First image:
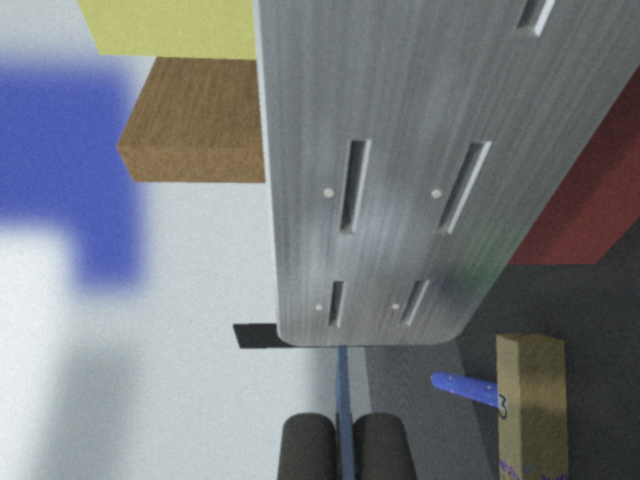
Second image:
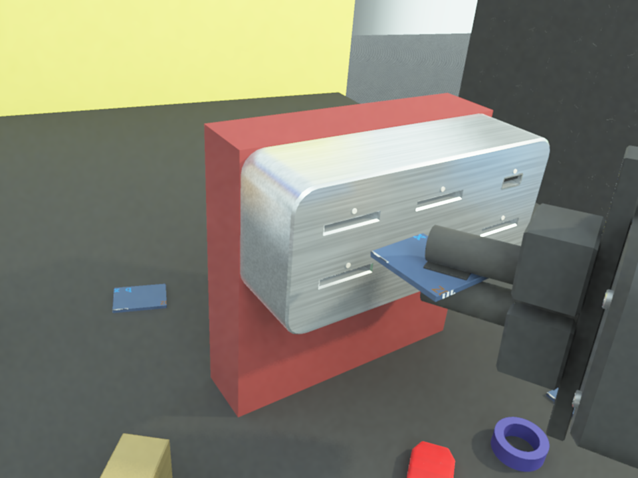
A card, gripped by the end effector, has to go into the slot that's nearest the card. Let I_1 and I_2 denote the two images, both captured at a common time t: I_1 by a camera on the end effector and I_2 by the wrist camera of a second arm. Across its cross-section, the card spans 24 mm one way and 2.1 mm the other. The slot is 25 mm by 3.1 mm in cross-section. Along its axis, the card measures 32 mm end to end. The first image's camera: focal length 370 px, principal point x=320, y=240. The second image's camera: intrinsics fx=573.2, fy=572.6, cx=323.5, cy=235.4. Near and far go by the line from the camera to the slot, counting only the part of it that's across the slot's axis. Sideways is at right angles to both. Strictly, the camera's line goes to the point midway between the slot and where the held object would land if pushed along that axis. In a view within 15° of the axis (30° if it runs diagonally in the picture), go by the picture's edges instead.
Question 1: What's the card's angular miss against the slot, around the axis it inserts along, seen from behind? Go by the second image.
3 degrees counterclockwise
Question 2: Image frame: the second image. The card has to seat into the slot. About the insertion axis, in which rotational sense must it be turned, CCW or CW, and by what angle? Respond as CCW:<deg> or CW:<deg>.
CW:3
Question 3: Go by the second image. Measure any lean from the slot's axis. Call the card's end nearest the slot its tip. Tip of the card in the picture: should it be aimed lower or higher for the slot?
higher
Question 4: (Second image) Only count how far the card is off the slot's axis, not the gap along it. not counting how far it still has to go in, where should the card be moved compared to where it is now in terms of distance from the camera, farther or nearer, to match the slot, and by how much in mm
nearer, 2.8 mm
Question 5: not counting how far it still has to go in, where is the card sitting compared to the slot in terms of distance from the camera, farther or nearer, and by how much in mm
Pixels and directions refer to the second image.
farther, 2.8 mm
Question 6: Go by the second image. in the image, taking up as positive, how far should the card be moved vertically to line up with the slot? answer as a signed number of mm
-2.9 mm
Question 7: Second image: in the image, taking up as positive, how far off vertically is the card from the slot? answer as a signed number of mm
+2.9 mm
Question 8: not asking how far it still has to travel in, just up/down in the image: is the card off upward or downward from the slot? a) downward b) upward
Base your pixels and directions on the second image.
b
